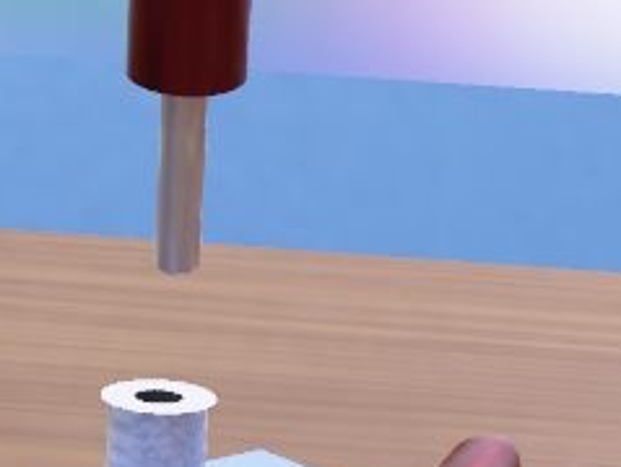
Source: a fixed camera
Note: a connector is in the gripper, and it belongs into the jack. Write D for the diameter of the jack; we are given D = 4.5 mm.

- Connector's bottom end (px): [176, 268]
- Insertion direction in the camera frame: [-0.05, 0.92, 0.40]
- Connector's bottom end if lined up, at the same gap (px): [165, 269]
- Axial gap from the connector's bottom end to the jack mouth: 12 mm
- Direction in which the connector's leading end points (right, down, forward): [-0.04, 0.82, 0.57]
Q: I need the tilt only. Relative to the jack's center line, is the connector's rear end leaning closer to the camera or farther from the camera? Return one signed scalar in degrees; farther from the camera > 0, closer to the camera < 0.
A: -11
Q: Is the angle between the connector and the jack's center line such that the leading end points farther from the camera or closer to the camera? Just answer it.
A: Farther
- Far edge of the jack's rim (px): [159, 389]
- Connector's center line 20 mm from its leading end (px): [187, 50]
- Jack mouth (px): [158, 397]
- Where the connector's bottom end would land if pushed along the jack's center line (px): [169, 395]
